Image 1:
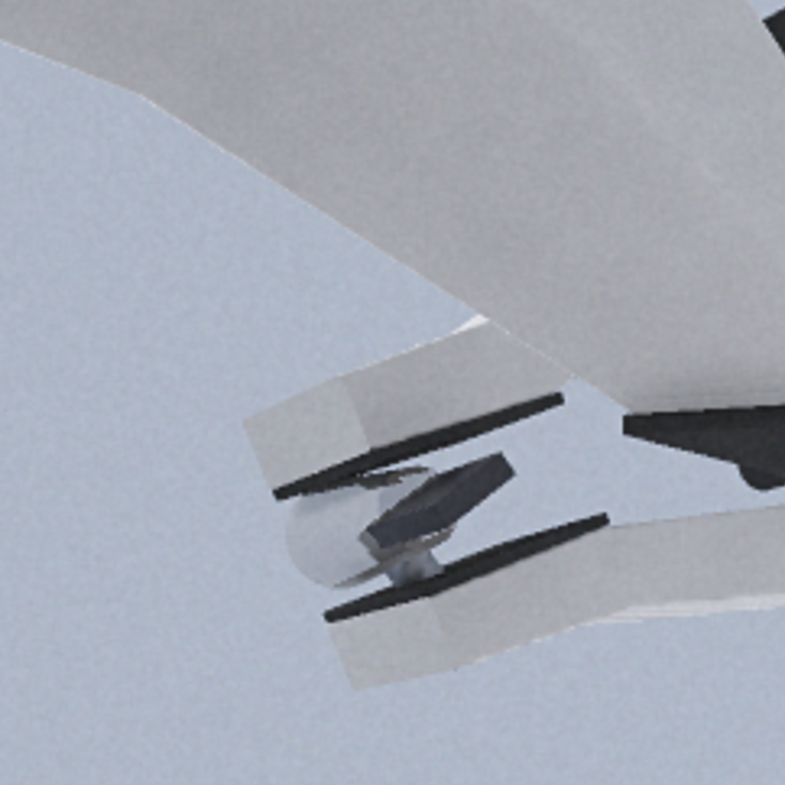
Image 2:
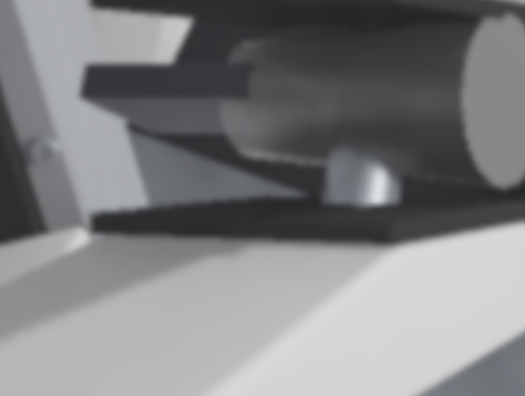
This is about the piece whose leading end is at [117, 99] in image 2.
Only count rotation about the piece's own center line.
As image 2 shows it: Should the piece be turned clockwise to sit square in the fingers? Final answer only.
no

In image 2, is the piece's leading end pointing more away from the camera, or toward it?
away

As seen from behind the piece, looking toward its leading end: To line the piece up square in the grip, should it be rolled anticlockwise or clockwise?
anticlockwise

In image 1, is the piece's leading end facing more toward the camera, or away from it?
toward

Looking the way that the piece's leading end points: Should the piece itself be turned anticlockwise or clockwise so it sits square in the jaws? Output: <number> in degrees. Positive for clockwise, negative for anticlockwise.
-16
